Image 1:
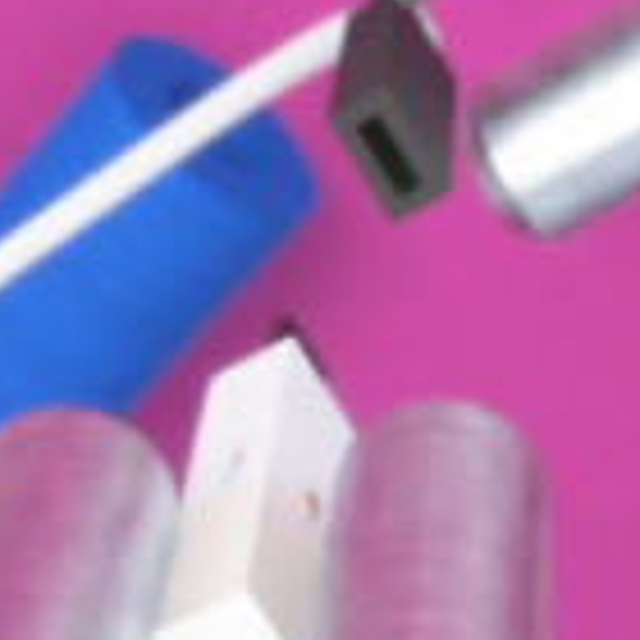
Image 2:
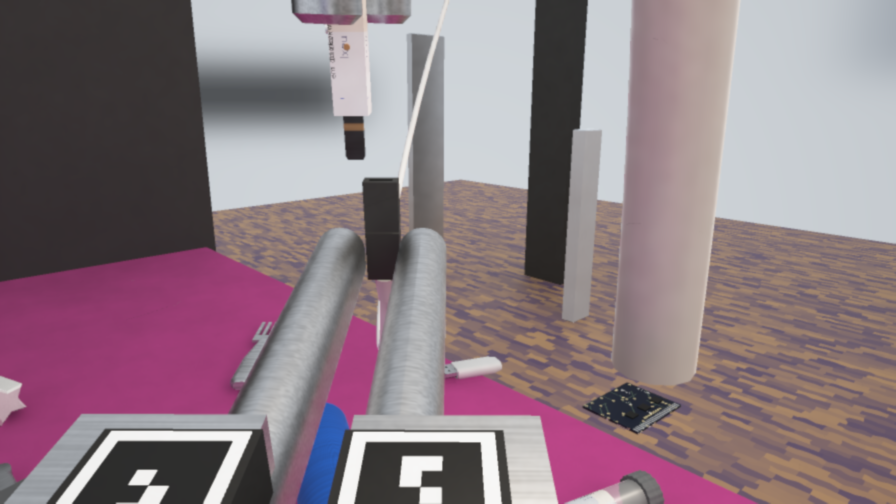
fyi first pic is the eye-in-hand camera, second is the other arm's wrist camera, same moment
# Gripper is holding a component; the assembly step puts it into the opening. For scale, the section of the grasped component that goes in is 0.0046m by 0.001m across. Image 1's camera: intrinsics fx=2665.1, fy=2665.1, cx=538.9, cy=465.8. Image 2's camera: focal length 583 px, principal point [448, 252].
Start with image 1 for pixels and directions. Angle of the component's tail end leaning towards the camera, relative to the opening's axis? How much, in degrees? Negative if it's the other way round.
0

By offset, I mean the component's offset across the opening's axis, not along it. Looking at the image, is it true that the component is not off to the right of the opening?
Yes

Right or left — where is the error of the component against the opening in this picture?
Left

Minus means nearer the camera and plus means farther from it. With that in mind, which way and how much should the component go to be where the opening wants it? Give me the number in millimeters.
-12.2 mm

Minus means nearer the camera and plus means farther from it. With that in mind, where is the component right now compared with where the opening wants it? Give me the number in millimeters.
+12.2 mm

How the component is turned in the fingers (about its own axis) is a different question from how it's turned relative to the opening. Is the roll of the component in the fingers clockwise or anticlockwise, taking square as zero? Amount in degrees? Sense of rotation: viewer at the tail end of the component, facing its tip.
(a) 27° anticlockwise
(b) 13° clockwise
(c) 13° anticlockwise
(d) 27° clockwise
a

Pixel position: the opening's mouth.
[389, 156]

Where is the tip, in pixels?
[300, 342]

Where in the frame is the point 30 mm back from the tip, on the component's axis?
[260, 562]

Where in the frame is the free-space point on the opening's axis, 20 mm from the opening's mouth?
[374, 272]

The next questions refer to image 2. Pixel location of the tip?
[355, 159]

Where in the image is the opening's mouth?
[380, 180]

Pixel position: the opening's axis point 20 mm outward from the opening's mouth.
[376, 88]

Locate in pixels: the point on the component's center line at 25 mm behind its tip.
[349, 49]

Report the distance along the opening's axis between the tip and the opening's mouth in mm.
2.1 mm

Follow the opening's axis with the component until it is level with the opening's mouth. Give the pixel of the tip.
[356, 167]

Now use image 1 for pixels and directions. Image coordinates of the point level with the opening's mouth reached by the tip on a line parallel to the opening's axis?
[303, 330]
